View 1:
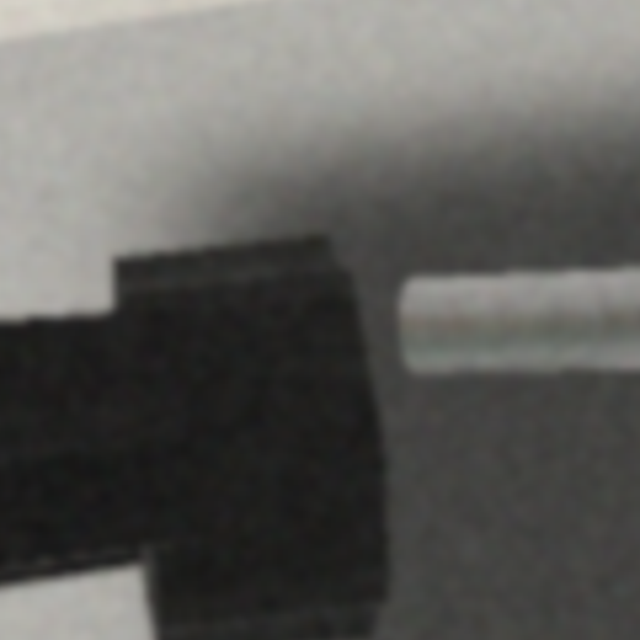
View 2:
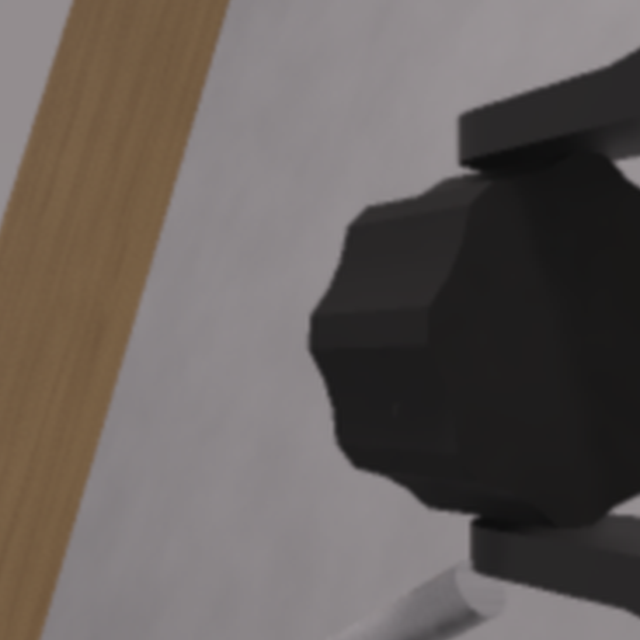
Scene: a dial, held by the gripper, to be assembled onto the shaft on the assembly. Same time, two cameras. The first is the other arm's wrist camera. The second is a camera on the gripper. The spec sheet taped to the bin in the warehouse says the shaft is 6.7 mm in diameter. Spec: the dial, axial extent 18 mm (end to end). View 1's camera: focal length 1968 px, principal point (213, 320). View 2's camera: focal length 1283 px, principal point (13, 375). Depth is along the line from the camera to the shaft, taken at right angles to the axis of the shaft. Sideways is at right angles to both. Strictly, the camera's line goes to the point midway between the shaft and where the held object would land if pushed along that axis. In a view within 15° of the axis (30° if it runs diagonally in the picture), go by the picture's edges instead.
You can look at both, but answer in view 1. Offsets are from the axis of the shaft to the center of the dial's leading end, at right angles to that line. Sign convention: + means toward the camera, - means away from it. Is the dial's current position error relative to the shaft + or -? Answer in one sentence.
The error is -.
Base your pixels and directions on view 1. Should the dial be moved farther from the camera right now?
No
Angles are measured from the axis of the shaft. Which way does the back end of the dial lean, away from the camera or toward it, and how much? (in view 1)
Toward the camera, 31.1 degrees.
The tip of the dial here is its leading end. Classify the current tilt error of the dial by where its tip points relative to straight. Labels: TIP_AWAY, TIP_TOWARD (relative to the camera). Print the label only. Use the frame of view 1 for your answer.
TIP_AWAY
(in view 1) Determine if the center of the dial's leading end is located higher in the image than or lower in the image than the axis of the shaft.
lower
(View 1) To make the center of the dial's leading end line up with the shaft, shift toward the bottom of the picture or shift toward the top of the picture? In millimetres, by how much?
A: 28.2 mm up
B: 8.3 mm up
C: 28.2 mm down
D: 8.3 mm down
B
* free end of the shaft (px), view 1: (415, 326)
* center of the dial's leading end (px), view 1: (349, 434)
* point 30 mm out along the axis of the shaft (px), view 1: (58, 339)
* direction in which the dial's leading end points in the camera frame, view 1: [0.99, -0.11, 0.09]
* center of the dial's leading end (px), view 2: (447, 344)
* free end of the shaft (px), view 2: (481, 587)
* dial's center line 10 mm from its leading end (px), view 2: (516, 342)
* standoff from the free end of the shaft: 14.0 mm
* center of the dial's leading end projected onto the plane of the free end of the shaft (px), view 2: (364, 410)
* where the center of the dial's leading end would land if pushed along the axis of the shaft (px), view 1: (508, 433)
